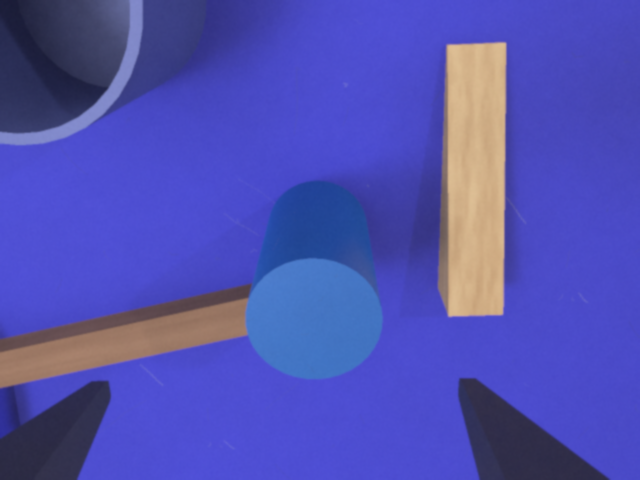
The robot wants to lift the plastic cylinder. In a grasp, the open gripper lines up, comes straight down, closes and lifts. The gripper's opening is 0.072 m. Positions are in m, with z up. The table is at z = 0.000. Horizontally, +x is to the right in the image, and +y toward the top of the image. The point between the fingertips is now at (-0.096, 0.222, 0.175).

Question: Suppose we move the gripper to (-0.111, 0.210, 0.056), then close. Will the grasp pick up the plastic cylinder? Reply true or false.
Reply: false
